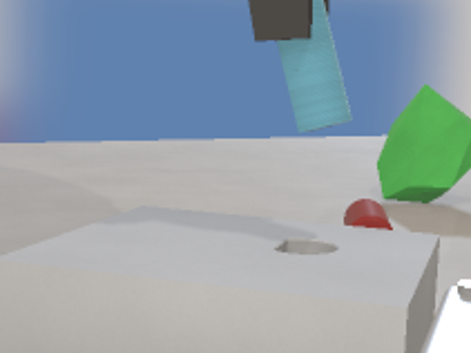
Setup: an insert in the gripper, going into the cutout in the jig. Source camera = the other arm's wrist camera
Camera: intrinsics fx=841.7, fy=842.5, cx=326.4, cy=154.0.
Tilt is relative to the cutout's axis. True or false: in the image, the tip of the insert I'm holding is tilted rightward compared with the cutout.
True
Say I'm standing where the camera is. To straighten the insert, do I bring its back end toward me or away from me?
Toward
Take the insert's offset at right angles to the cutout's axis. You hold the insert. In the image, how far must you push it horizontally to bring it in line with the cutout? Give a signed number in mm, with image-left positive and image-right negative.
+3 mm
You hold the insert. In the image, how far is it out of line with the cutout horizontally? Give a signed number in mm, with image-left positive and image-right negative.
-3 mm
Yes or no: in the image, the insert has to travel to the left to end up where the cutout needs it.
Yes
